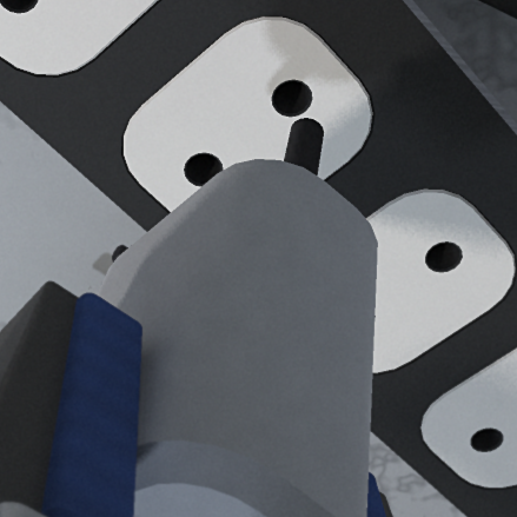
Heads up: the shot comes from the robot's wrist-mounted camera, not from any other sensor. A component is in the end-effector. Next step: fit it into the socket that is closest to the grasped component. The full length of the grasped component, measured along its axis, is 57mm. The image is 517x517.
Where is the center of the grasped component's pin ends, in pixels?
[259, 168]
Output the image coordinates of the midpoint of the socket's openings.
[246, 134]
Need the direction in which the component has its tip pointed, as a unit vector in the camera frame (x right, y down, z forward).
[0.25, -0.51, 0.83]
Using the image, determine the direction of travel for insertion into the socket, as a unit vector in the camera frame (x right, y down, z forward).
[0.00, -0.41, 0.91]
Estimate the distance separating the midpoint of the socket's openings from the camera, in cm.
12.9 cm
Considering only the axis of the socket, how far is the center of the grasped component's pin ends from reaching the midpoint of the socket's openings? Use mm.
19 mm
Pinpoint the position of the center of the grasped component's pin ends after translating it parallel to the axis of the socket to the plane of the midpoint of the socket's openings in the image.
[246, 109]
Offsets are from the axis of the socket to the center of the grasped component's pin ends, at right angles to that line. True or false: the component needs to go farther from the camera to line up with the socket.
True
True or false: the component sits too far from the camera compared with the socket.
False
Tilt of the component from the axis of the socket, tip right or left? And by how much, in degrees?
16° right
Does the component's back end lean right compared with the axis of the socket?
no
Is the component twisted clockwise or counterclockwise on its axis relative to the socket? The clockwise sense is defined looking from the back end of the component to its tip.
counterclockwise
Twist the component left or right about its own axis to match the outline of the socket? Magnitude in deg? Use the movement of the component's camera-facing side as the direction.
7° right
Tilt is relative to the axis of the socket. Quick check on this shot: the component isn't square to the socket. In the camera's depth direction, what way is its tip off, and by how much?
Toward the camera, 4°
